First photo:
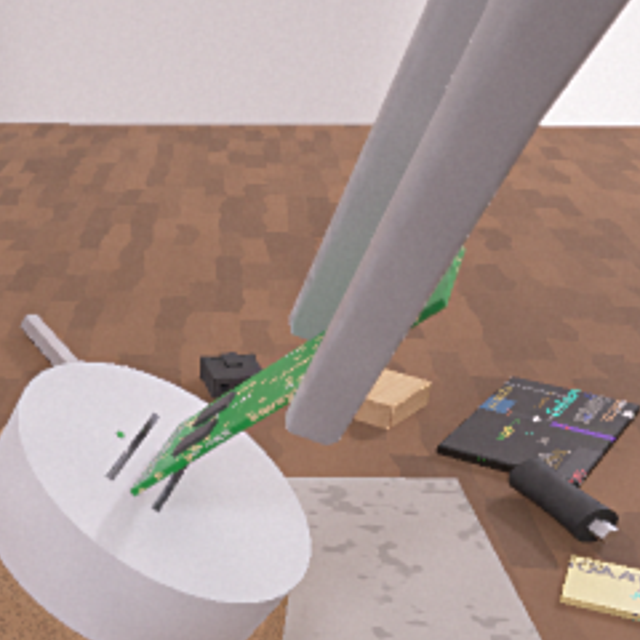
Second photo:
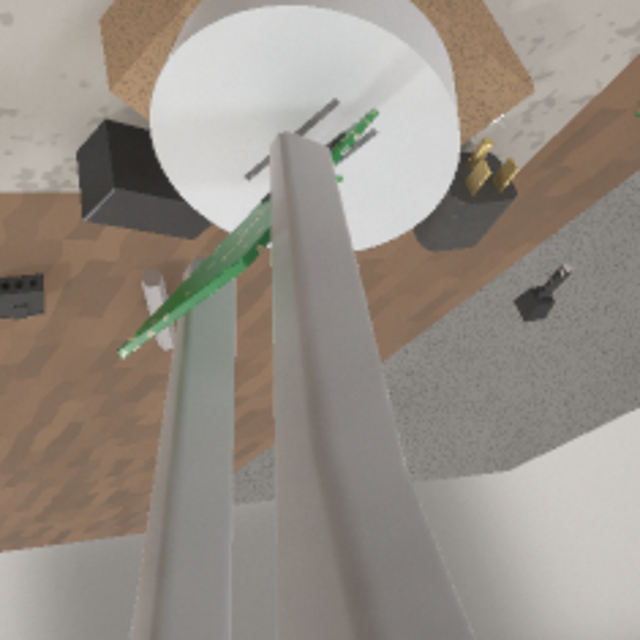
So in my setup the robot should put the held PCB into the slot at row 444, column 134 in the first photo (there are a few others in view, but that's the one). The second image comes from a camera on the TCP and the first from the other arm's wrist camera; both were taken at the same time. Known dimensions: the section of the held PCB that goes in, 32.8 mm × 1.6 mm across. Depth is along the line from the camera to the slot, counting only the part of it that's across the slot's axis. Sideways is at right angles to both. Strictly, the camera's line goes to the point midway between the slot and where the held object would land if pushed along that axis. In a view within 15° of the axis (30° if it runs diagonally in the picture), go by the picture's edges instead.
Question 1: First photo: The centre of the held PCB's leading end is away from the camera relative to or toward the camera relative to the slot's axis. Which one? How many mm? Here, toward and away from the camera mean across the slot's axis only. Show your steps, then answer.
The first photo: tip at (157, 459), slot at (134, 444)
The second photo: tip at (325, 151), slot at (326, 169)
Let g be the gap along the axis, d the offset away from the first photo's camera, and s the offset to the right in the first photo
s ≈ 5.7 mm
In the first photo it looks 0.1 mm out along the axis: 0.86 g + 0.52 d - 0.01 s = 0.1
In the second photo it looks -0.8 mm across the axis (right is positive): -0.58 d - 0.82 s = -0.8
Solving: g = 4.2 mm, d = -6.7 mm
Answer: toward, 6.7 mm
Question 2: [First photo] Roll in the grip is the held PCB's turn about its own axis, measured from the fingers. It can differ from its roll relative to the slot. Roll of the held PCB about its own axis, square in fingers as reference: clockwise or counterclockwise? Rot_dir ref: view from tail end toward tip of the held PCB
clockwise
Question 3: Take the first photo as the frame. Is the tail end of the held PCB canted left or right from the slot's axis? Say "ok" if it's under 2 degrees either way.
right
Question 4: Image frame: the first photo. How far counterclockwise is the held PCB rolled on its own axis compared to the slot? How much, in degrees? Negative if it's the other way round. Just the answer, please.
-1
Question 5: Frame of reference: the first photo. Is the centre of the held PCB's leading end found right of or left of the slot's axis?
right
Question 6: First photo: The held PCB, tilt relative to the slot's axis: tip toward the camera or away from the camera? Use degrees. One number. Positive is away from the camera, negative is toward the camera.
1
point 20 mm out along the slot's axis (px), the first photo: (181, 372)
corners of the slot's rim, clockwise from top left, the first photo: (153, 411), (160, 416), (112, 481), (104, 476)
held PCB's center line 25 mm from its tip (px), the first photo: (254, 398)
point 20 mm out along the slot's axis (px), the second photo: (319, 229)
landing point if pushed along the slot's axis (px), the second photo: (326, 139)
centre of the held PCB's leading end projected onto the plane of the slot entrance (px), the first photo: (147, 473)
